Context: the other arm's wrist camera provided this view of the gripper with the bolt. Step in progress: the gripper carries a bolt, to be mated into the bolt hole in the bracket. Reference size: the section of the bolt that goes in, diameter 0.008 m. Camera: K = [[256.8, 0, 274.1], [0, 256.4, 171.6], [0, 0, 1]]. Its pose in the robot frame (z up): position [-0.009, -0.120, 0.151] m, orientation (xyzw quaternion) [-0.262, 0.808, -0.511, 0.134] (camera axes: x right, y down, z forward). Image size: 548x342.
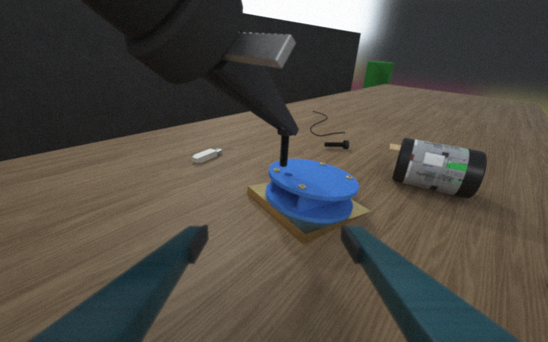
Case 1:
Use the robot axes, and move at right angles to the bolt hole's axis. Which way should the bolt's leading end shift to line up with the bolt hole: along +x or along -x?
-x

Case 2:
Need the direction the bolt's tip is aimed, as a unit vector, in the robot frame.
[0.01, -0.03, -1.00]

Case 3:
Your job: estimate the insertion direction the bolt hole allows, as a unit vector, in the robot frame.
[0.04, 0.11, -0.99]

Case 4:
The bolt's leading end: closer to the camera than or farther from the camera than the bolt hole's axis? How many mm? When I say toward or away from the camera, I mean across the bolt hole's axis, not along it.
Unclear from this view: probably between 3.0 mm closer and 9.0 mm farther. I'd look again from closer, or from another side.

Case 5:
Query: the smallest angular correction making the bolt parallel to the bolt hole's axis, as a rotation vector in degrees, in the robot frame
[8, -2, 0]

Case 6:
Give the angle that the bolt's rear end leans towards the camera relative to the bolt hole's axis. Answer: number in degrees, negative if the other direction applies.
6

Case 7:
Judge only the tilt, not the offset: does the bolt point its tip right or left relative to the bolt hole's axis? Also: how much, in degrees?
5° right

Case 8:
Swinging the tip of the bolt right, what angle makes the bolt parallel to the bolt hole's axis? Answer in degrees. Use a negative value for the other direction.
-5

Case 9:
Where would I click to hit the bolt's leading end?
(283, 165)

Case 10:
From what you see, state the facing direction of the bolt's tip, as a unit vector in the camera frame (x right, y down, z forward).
[-0.05, 0.88, 0.47]

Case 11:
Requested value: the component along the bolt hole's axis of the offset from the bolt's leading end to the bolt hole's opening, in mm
7.7

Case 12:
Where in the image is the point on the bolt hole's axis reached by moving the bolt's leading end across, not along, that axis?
(289, 167)

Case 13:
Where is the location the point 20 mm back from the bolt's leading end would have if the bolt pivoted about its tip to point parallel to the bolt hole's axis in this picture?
(286, 146)

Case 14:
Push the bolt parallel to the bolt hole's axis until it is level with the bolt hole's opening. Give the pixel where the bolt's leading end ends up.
(282, 172)

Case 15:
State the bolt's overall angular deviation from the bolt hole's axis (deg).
8
